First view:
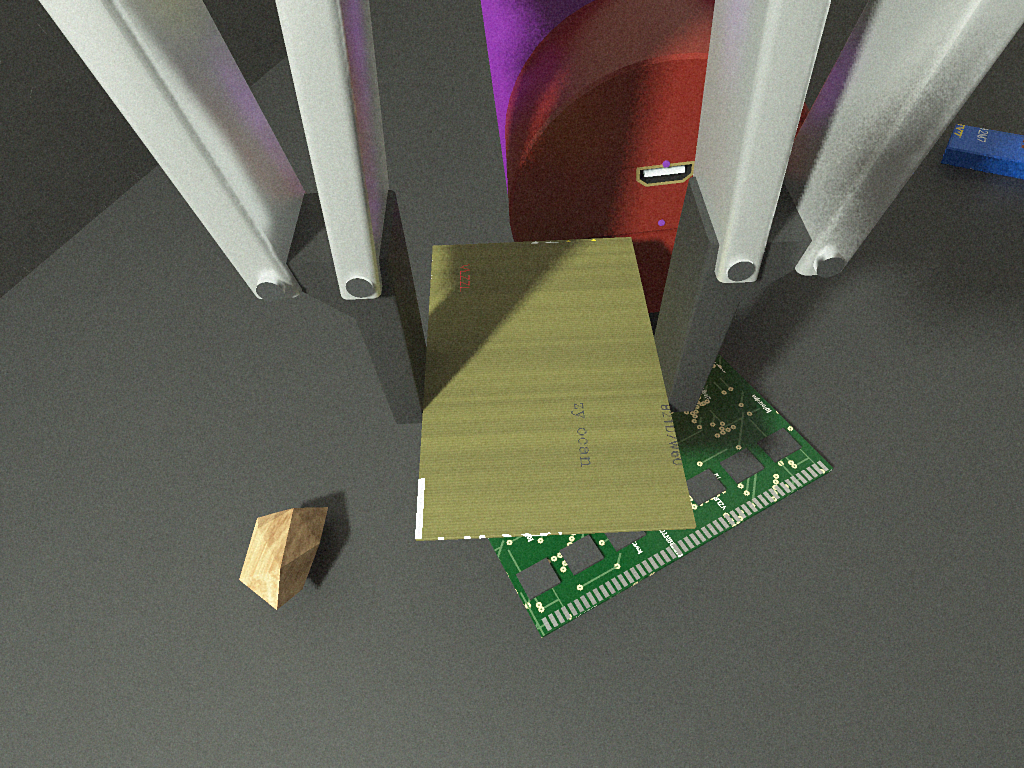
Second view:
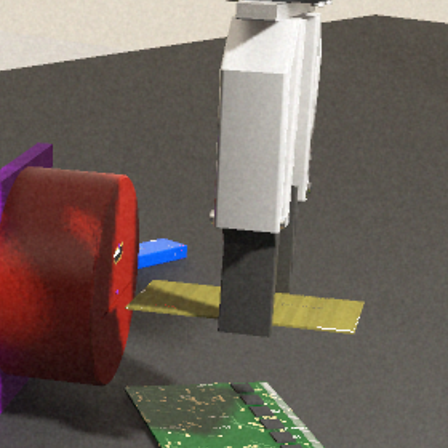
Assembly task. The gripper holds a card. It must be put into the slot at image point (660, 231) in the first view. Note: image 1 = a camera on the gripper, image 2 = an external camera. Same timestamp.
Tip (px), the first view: [531, 242]
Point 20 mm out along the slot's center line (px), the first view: [672, 276]
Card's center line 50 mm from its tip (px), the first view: [543, 386]
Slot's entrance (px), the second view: [116, 299]
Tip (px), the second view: [139, 293]
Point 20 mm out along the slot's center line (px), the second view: [162, 304]
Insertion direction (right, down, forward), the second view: [-0.97, -0.10, 0.24]
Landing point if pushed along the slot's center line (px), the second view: [96, 288]
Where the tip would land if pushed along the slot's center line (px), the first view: [528, 202]
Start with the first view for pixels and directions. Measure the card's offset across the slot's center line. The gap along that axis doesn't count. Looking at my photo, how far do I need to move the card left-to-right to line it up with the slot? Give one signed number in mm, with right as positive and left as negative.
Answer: +36.4 mm
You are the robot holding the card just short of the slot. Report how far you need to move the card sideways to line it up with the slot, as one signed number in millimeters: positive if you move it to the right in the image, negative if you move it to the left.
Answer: +36.4 mm
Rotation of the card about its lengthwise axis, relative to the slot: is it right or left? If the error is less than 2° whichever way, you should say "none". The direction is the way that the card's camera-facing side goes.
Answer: Right
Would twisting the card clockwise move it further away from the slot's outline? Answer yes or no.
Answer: Yes
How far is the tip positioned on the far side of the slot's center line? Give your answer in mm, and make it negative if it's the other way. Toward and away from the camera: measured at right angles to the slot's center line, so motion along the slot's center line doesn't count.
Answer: -21.1
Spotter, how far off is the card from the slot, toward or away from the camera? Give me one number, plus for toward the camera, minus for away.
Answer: +21.1 mm
